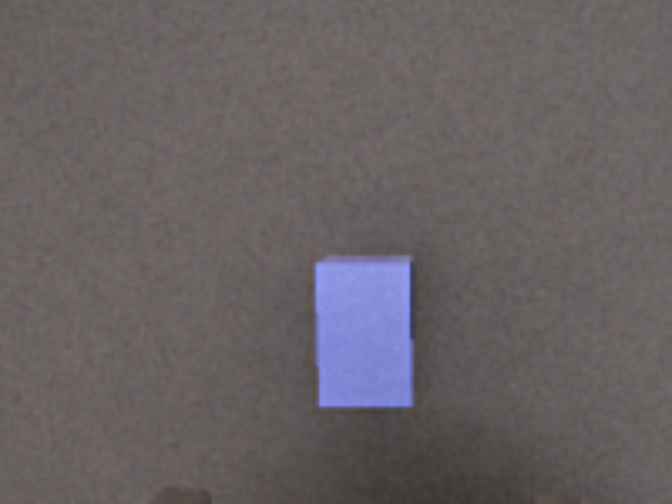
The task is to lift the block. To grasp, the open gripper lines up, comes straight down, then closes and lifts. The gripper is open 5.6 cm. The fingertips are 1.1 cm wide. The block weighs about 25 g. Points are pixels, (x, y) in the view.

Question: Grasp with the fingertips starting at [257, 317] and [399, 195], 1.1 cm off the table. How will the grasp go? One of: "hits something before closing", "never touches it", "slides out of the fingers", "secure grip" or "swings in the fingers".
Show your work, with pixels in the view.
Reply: Way in: clear.
The fingers overlap it by 1.6 cm from their tips.
They meet a corner or a slope.
That's too steep for friction to hold.
Answer: slides out of the fingers
